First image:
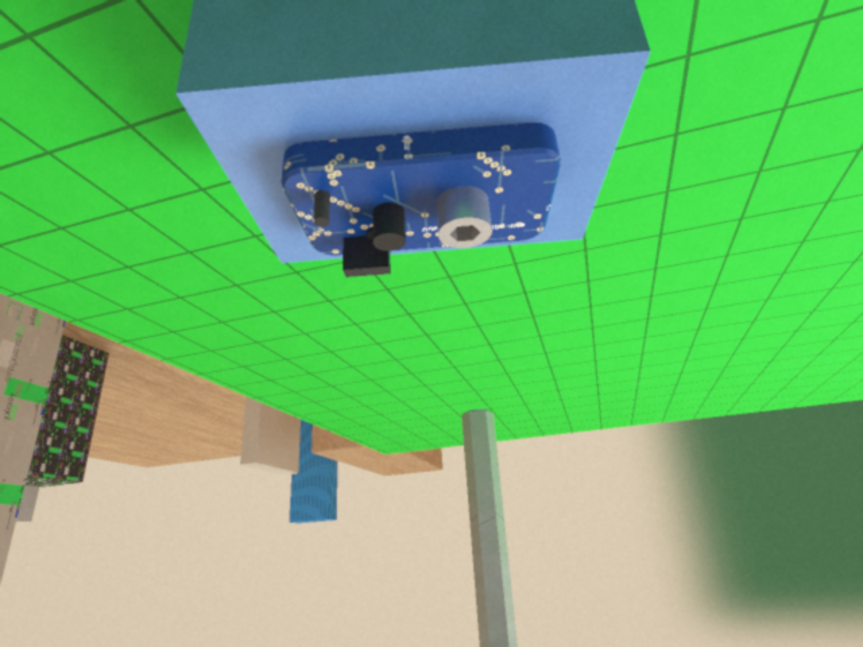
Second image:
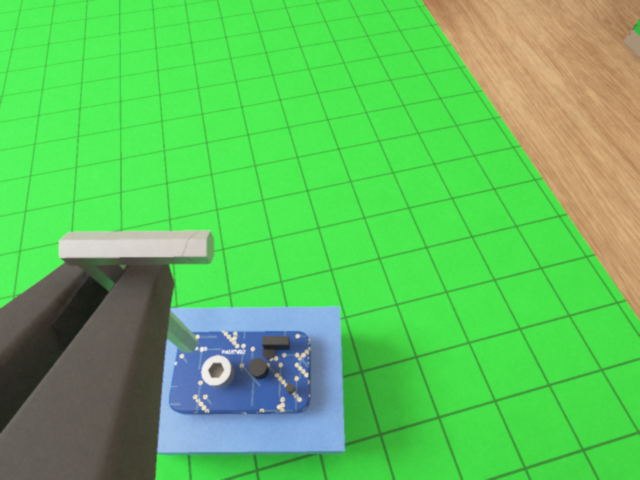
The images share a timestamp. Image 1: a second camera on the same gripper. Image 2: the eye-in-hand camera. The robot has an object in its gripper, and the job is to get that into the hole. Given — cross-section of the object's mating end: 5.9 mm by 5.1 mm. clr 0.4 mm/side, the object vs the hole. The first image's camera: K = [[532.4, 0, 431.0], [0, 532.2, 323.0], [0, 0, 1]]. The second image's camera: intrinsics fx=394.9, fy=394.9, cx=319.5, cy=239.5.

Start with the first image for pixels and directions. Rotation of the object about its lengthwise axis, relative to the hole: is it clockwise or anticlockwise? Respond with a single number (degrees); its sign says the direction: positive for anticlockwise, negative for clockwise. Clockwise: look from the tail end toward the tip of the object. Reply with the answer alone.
0

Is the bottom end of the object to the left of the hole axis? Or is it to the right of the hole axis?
Left

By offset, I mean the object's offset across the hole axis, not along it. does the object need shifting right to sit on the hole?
yes
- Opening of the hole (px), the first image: (465, 233)
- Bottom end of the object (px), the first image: (477, 412)
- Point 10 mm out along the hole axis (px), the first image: (469, 274)
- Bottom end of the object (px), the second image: (189, 344)
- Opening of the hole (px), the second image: (216, 370)
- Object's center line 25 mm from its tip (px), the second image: (161, 318)
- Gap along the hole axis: 39 mm
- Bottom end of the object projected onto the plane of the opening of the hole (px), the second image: (218, 370)
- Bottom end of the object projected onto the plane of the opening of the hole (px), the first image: (460, 233)
